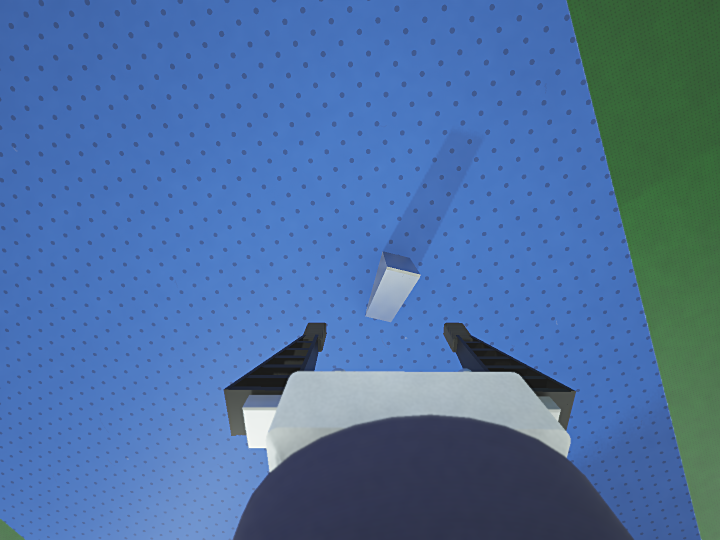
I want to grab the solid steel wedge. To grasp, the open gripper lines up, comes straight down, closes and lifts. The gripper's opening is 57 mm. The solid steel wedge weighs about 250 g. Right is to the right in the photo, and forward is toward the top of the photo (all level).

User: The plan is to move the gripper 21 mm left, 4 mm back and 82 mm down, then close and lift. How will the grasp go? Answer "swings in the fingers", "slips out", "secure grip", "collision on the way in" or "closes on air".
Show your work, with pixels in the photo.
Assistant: Open fingertips: (313, 282) and (386, 282)
Their height above the table: 13 mm
Way in: a finger hits the solid steel wedge at (401, 288).
Answer: collision on the way in
